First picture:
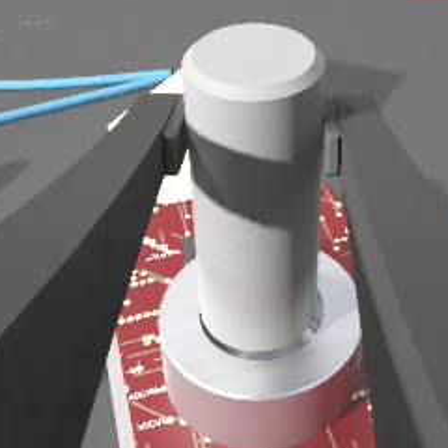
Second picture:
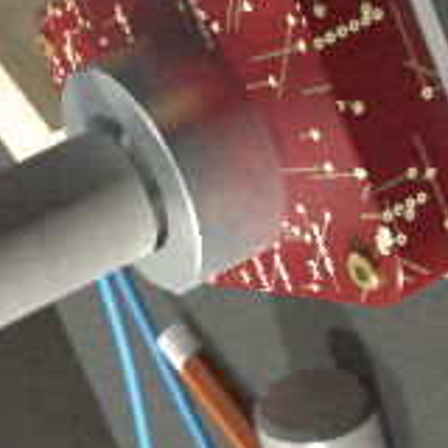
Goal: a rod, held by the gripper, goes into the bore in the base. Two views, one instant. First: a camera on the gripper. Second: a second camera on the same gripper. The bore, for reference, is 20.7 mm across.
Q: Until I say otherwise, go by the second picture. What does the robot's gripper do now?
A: It's lined up and straight, so slide it straight in.
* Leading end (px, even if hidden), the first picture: x=259, y=309
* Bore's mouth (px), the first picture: x=261, y=308
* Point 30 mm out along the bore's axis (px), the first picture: x=259, y=167
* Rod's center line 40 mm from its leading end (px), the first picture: x=254, y=110
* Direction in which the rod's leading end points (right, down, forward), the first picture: [-0.02, 0.85, 0.53]
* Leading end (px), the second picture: x=125, y=186
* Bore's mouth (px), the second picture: x=124, y=182
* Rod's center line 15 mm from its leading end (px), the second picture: x=29, y=233
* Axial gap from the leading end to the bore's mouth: 0.2 mm
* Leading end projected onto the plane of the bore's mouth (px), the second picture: x=126, y=186
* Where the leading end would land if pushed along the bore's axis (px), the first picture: x=259, y=310

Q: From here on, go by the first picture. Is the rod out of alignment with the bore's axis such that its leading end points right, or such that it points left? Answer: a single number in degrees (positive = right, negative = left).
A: 0.0

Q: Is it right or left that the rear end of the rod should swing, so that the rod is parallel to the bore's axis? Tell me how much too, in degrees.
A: 0.0°
